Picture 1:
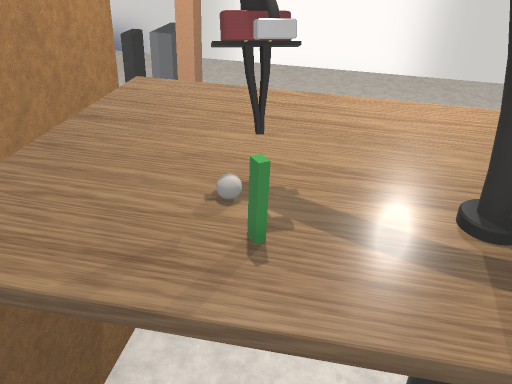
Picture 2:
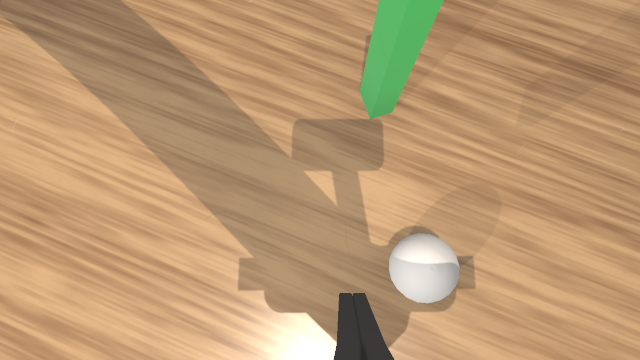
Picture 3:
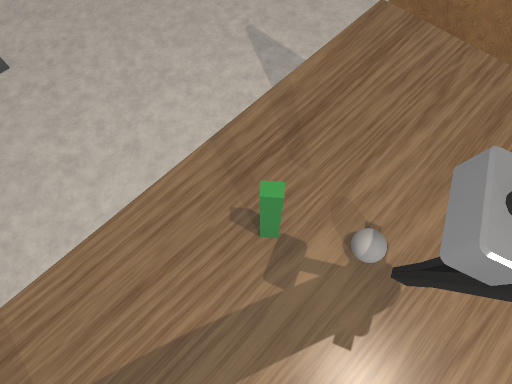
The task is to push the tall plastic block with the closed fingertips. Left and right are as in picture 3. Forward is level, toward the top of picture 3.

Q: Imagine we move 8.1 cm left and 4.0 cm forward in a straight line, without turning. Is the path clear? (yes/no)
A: yes
